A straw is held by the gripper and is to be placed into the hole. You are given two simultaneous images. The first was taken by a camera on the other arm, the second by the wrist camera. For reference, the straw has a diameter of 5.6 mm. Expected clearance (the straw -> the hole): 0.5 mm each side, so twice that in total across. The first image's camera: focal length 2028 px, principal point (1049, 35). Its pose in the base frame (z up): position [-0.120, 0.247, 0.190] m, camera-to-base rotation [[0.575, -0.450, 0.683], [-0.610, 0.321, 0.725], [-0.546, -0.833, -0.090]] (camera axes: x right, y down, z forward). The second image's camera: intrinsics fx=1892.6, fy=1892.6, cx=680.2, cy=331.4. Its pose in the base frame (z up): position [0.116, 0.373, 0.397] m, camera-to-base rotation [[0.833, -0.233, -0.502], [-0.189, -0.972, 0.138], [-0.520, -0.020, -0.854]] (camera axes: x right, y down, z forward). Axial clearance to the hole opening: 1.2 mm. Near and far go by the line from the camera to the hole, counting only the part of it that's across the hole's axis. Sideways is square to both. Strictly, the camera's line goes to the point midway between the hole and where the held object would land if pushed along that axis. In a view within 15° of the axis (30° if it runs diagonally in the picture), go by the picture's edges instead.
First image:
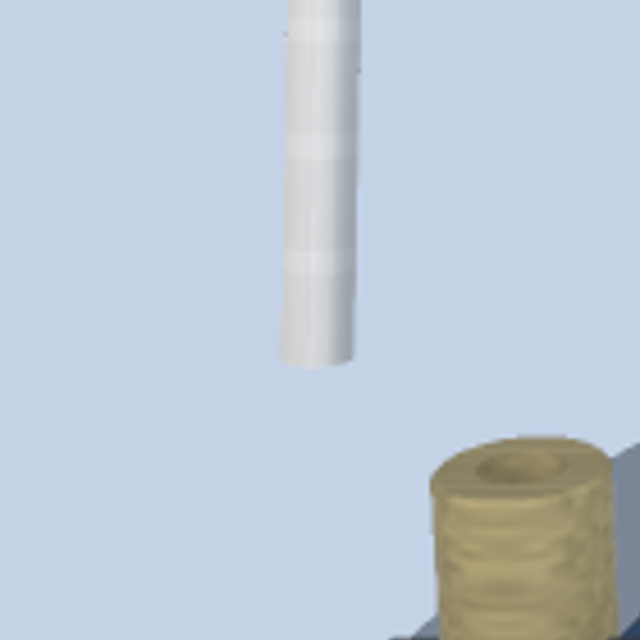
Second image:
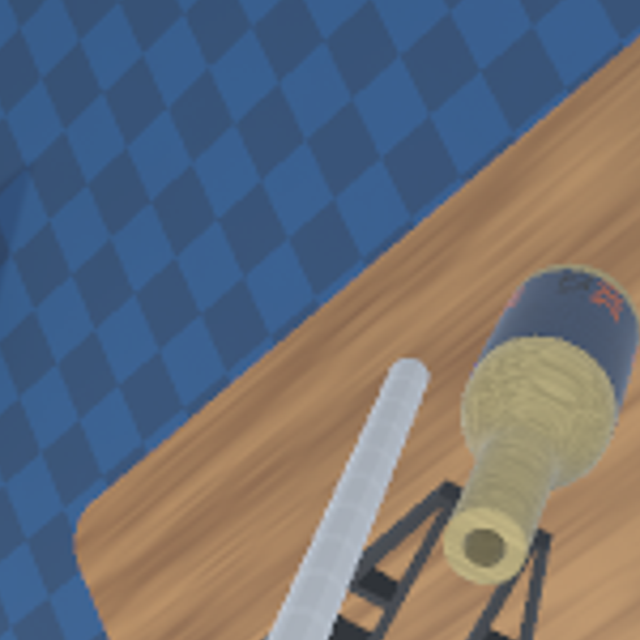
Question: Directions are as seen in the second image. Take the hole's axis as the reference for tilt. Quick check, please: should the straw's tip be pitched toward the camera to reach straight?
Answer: Yes
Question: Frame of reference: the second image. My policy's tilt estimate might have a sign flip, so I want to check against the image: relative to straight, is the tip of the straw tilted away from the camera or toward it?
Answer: The tip is tilted away from the camera.
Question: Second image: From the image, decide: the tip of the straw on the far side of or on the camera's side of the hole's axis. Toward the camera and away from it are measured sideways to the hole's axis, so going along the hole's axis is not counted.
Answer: Camera's side
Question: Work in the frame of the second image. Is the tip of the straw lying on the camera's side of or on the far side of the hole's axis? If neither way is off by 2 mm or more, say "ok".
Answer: Camera's side
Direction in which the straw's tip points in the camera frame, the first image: [-0.05, 0.99, 0.09]
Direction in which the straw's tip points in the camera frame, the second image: [0.00, -0.29, 0.96]
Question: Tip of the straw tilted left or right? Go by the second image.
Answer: Left
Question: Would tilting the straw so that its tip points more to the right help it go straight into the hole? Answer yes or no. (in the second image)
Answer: yes
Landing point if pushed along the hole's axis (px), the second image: (411, 373)
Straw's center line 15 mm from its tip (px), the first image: (321, 175)
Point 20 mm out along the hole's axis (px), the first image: (508, 197)
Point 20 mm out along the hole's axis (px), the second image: (458, 612)
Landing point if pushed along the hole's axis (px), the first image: (319, 372)
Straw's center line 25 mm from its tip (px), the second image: (383, 436)
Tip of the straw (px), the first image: (318, 358)
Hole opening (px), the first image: (522, 467)
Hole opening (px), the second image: (484, 547)
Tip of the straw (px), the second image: (409, 376)
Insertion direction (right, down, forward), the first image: [0.00, 0.98, 0.18]
